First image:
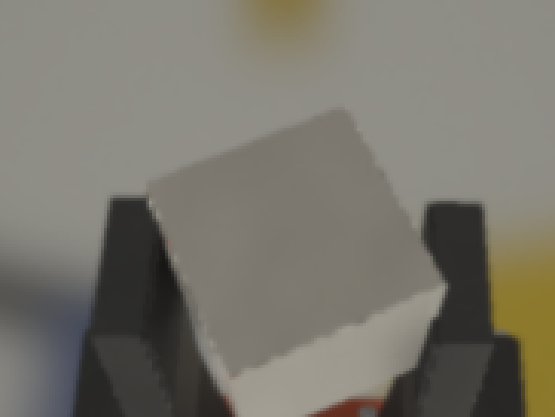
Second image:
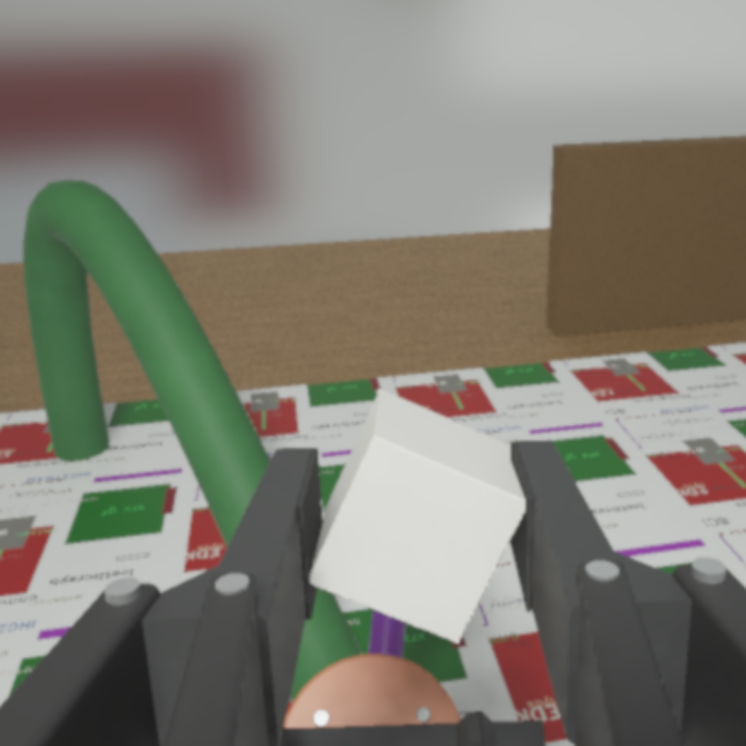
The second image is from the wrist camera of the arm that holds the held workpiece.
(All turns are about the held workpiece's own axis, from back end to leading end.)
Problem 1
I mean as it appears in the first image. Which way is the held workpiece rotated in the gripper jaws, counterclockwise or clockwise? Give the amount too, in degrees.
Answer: Counterclockwise, 26°
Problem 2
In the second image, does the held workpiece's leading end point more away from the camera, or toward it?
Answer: Away
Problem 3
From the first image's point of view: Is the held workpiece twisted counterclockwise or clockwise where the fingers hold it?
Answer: Counterclockwise
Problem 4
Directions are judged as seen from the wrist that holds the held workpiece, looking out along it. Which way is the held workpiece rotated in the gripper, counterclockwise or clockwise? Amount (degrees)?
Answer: Clockwise, 26°
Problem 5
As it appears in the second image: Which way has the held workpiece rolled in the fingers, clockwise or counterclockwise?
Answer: Clockwise
